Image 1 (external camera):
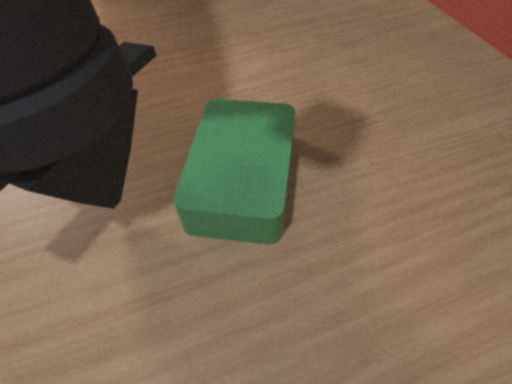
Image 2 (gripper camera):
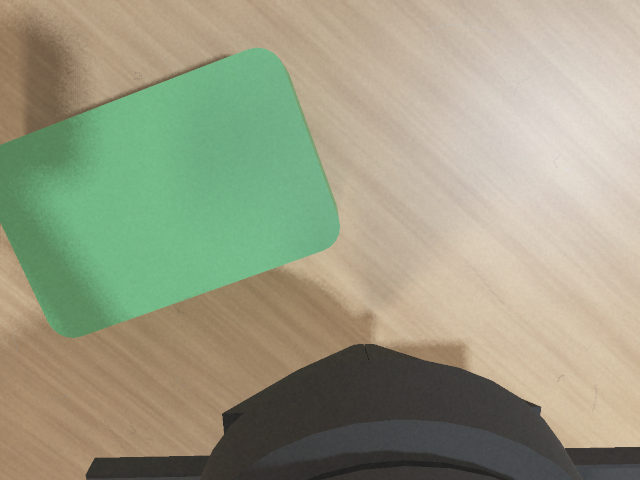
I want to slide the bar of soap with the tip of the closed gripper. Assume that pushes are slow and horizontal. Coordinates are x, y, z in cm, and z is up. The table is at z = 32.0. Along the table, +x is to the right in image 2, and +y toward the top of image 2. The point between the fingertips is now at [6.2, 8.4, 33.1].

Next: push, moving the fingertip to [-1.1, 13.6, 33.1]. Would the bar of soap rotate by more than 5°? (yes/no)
yes
